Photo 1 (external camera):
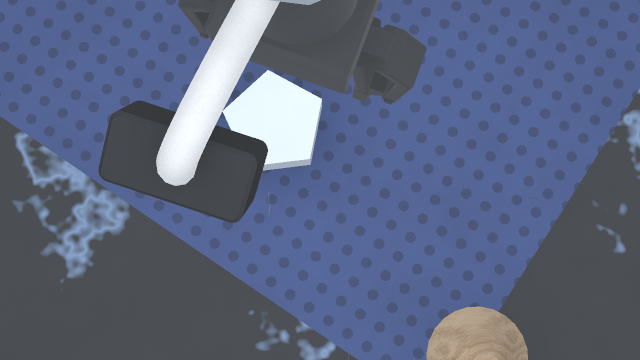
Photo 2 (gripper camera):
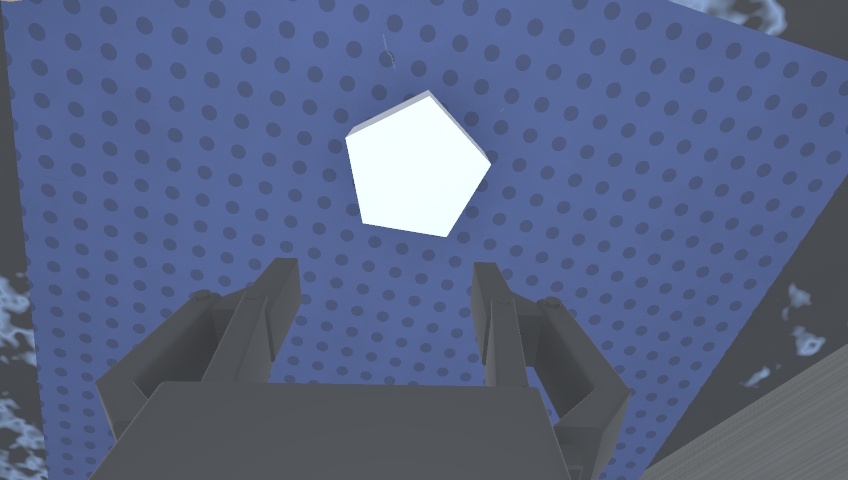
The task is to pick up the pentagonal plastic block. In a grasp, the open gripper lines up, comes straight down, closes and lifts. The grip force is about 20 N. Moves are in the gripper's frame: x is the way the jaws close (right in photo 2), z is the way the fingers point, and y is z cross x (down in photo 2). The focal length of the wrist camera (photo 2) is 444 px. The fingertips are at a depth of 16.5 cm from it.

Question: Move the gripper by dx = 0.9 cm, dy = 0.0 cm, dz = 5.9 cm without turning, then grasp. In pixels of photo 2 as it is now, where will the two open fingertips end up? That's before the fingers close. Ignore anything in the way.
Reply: [348, 223] and [477, 226]

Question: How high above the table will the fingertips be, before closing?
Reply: 0.6 cm

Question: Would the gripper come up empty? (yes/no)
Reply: no

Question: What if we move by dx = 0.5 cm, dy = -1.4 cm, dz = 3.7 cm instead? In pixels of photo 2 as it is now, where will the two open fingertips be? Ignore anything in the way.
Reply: [330, 211] and [476, 215]

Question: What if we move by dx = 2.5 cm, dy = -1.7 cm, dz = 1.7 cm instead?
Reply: [371, 222] and [533, 226]

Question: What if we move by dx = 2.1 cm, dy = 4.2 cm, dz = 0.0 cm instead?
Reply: [360, 371] and [515, 373]

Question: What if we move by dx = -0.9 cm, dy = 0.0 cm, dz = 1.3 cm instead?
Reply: [284, 264] and [444, 267]

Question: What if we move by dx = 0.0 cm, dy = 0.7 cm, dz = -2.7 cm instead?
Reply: [281, 340] and [479, 344]

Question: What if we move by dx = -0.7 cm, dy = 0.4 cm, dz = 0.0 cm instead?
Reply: [281, 290] and [452, 293]

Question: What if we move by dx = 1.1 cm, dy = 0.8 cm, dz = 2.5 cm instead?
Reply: [340, 268] and [488, 271]
